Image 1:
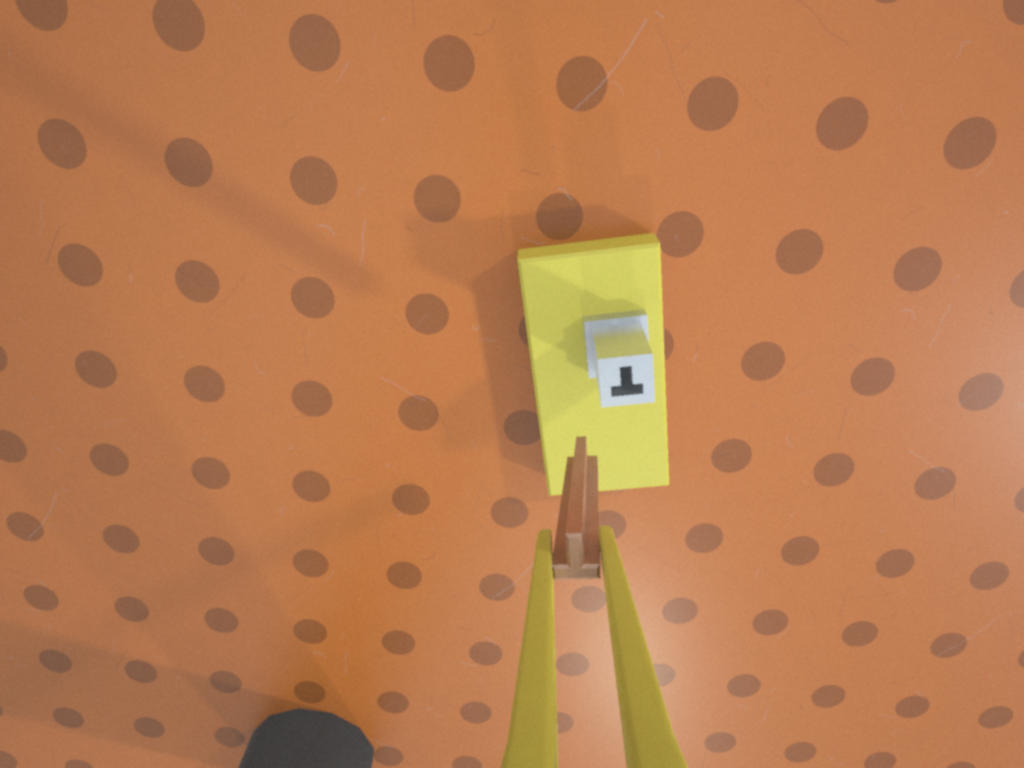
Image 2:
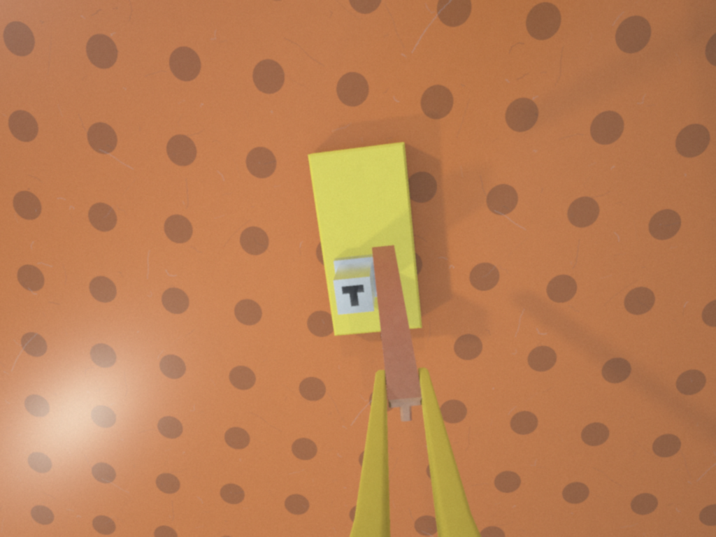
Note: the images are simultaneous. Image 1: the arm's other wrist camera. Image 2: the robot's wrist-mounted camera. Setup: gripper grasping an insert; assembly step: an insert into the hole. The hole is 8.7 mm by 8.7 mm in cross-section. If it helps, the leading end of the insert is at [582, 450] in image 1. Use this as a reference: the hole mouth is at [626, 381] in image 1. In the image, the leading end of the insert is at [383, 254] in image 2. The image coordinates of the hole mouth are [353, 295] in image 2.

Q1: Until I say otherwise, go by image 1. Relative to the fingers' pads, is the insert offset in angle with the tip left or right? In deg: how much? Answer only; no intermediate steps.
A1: 3 deg right
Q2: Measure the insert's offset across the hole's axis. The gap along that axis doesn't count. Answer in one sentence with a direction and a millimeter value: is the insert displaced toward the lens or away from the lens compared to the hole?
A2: It is displaced 15.7 mm away from the lens.
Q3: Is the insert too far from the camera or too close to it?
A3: Too far from the camera, by 15.7 mm.
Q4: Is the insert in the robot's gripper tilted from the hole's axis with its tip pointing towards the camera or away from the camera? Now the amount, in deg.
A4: 18 deg away
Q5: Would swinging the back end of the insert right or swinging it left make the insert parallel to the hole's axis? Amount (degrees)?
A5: 1 deg right
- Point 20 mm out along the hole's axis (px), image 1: [636, 417]
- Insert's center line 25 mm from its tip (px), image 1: [580, 476]
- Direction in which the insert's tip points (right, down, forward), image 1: [0.12, -0.15, 0.98]
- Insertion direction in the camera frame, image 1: [0.03, -0.44, 0.90]
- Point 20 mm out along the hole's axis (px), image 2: [350, 314]
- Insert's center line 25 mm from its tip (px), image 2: [389, 294]
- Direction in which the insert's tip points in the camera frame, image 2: [-0.03, -0.55, 0.83]
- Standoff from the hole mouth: 5.8 mm
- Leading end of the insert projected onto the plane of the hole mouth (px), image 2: [383, 251]
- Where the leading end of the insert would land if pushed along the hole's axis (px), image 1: [580, 439]
